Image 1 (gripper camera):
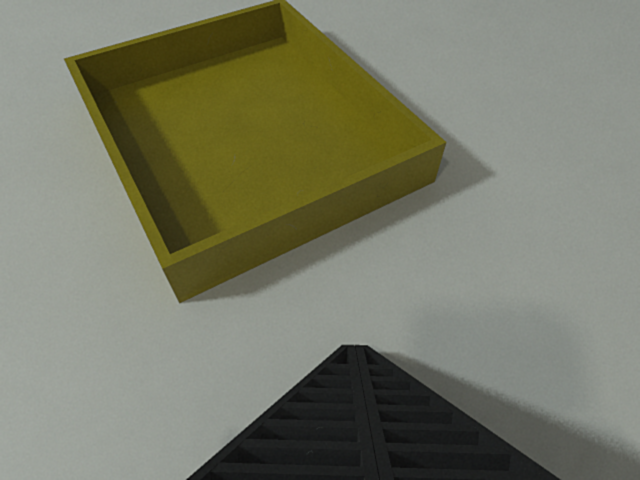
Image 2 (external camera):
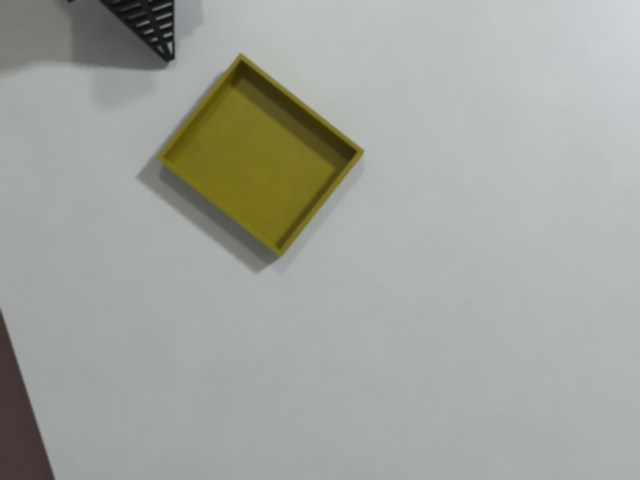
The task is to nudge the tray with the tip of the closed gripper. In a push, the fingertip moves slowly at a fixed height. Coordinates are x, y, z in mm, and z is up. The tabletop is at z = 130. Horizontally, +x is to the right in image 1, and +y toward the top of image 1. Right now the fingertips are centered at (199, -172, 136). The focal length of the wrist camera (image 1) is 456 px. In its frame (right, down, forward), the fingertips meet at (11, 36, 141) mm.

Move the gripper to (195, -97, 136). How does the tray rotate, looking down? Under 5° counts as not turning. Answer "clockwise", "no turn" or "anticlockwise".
anticlockwise

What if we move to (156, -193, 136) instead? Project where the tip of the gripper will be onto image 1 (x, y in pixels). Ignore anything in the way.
(207, 425)

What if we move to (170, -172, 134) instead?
(262, 358)
